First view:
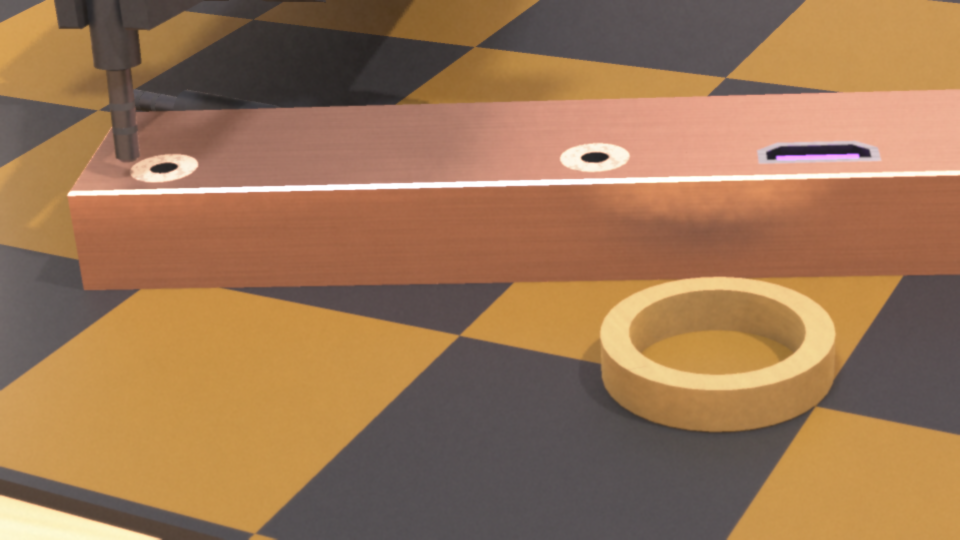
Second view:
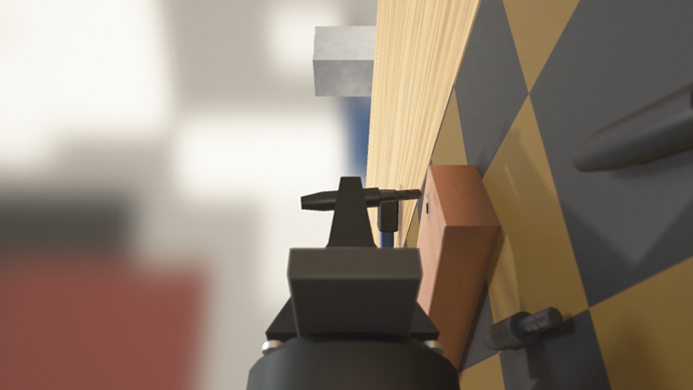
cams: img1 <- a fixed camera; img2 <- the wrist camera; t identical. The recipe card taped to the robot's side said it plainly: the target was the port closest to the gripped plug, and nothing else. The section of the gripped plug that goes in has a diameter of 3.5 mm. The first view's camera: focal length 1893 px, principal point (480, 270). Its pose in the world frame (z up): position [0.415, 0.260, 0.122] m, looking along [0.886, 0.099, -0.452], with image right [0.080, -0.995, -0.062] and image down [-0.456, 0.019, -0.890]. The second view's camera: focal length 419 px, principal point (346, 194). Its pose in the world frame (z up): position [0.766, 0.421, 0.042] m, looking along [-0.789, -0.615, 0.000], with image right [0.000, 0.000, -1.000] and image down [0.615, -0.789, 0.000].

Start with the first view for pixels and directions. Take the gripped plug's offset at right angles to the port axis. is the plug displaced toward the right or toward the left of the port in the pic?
toward the left
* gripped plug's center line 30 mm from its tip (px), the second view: (329, 200)
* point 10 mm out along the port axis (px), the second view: (397, 208)
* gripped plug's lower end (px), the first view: (128, 159)
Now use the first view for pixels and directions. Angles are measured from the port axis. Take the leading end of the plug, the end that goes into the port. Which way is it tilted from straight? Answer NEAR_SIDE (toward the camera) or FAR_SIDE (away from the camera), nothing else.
NEAR_SIDE
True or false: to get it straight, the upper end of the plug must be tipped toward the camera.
True
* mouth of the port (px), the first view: (164, 168)
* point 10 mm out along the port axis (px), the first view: (154, 103)
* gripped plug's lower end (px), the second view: (420, 193)
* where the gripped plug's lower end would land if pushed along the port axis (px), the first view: (130, 175)
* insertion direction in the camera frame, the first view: [0.06, 0.89, 0.45]
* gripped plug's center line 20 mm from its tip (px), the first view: (113, 21)
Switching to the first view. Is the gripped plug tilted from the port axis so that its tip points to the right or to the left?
left
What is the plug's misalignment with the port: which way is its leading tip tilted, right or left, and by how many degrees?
Left, 3 degrees
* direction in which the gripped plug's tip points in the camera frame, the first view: [0.04, 0.93, 0.36]
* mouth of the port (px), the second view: (427, 208)
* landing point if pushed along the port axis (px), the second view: (427, 193)
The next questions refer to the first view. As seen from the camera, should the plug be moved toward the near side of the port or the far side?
far
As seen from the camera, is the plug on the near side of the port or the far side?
near
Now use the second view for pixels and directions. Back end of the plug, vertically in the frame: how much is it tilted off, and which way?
4°, down
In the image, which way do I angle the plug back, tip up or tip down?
Tip down
